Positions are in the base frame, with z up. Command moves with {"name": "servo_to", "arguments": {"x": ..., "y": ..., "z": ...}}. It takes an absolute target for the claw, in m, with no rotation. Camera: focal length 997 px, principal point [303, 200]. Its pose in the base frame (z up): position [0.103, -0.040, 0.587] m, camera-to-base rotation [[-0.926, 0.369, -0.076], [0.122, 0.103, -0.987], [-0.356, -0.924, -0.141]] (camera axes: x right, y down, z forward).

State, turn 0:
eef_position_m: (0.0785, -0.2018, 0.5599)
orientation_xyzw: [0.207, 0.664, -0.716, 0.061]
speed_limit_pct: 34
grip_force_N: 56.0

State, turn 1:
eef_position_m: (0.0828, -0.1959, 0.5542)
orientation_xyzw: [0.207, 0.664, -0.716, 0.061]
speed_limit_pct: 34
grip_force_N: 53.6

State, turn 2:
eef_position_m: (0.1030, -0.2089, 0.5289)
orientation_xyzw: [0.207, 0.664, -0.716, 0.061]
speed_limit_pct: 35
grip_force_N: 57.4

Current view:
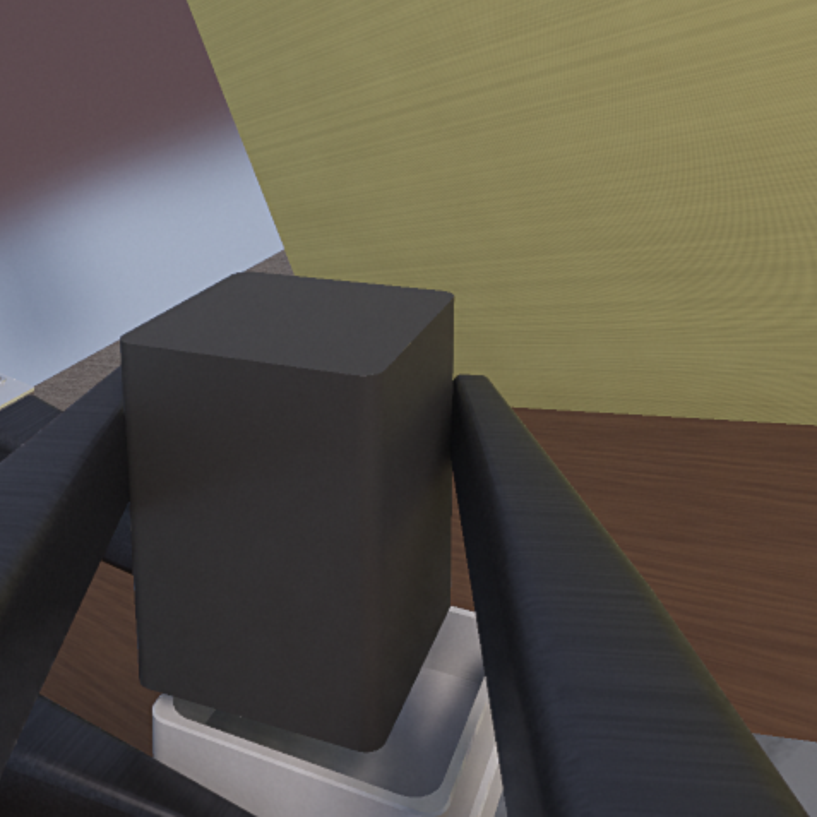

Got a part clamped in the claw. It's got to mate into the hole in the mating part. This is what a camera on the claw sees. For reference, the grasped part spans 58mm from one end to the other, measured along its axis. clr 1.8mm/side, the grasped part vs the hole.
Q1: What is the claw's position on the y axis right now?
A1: -0.2089
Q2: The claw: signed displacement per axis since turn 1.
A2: (0.0202, -0.0130, -0.0253)
